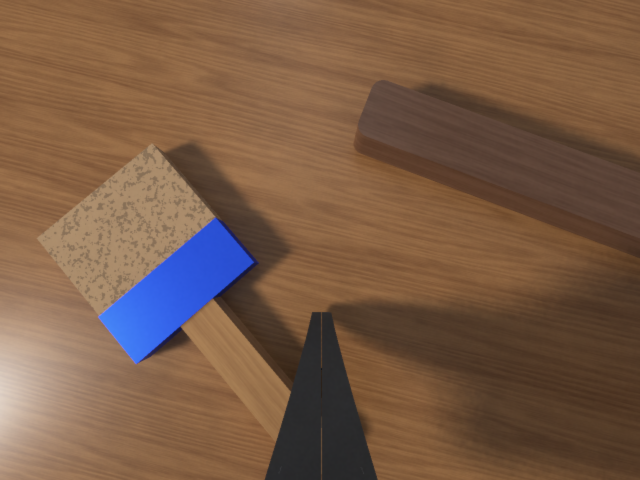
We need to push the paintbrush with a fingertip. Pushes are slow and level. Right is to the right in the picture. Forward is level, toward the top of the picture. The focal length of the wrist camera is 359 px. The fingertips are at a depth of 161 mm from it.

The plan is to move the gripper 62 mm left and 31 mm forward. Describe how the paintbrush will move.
It slides, and turns counterclockwise by about 20° (seen from above).

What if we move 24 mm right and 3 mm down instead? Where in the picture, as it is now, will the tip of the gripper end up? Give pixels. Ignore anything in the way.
(374, 314)

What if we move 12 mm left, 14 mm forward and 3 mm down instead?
(294, 282)
